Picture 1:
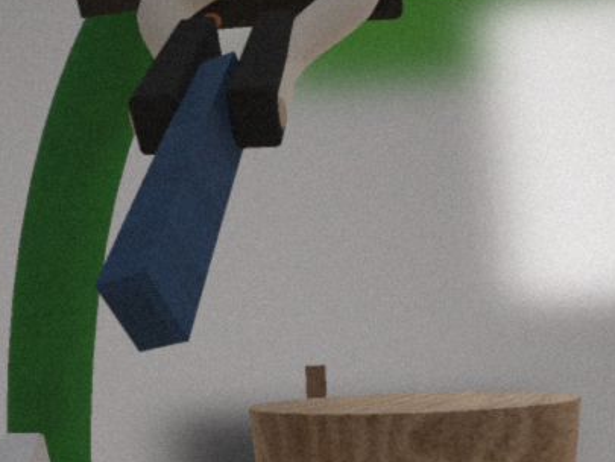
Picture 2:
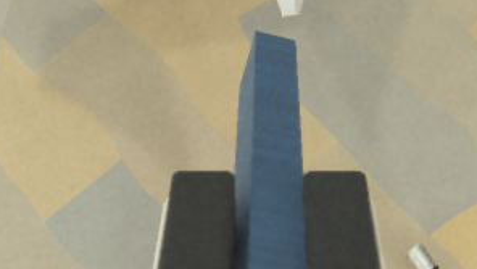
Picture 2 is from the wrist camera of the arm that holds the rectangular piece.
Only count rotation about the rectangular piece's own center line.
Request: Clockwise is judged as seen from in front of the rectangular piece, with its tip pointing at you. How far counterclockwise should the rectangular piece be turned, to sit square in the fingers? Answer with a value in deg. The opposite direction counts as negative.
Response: -15

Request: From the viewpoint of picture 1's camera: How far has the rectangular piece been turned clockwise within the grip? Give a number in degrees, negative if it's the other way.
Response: -15

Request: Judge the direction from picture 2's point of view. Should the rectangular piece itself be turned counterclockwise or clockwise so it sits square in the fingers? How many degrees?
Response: 15° counterclockwise

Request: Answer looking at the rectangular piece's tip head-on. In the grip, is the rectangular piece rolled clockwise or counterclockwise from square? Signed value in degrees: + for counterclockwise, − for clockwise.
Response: 15

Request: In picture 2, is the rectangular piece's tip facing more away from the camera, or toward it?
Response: Away
